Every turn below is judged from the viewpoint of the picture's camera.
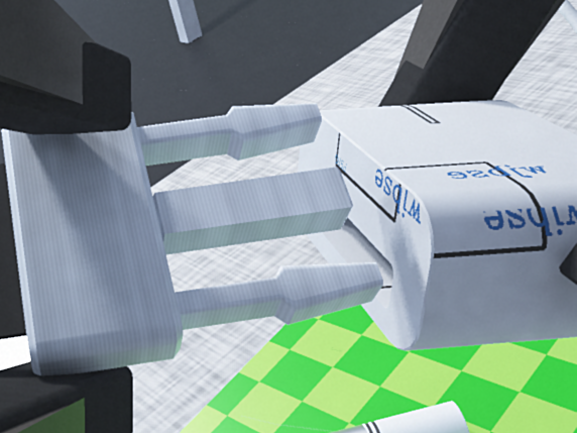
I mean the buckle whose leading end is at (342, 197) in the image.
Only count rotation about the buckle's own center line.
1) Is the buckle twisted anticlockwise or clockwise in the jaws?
anticlockwise
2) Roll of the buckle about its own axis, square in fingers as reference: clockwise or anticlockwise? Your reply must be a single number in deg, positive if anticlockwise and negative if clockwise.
31
